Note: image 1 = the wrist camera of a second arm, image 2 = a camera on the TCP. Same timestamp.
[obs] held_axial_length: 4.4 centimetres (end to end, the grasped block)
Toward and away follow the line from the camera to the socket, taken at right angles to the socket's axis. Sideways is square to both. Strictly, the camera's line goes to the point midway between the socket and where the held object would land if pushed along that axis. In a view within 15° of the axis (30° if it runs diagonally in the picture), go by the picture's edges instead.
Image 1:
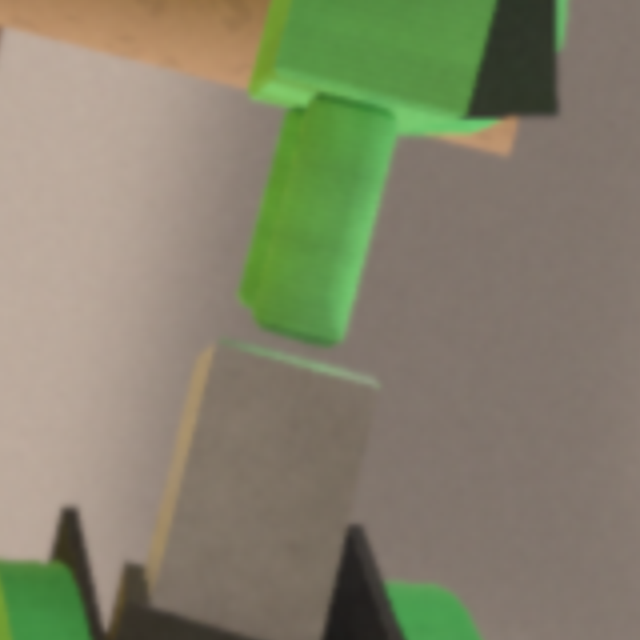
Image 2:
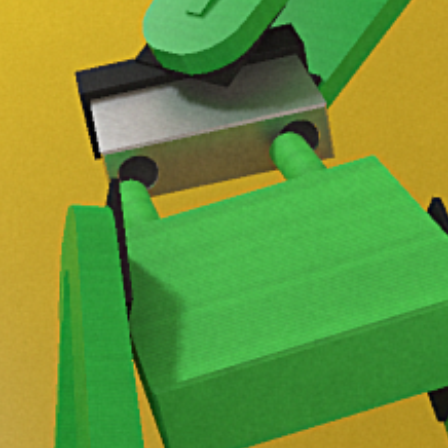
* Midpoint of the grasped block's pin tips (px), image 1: (282, 324)
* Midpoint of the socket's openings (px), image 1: (278, 365)
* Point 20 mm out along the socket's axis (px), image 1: (349, 73)
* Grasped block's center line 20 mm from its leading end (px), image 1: (358, 36)
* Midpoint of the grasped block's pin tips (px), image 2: (207, 171)
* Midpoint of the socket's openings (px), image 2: (218, 156)
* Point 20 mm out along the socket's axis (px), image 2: (250, 239)
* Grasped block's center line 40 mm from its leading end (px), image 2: (318, 357)
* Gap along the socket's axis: 2.7 mm
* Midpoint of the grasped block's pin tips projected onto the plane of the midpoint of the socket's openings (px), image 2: (203, 161)
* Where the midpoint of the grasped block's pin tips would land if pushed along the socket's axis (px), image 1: (272, 365)
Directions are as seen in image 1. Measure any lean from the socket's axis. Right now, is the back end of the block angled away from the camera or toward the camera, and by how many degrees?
Toward the camera, 6.3 degrees
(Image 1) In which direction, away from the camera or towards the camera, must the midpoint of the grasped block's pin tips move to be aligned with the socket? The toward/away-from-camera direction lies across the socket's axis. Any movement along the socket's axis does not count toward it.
Towards
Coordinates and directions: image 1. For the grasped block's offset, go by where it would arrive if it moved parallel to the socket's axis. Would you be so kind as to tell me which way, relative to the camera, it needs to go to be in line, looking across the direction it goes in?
Toward the camera
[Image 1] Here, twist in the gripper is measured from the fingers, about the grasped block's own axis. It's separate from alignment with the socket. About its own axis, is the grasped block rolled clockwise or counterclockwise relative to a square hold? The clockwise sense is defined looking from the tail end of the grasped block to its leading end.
Counterclockwise
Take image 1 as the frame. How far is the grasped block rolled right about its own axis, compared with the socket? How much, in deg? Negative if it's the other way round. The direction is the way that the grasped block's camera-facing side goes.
0.8
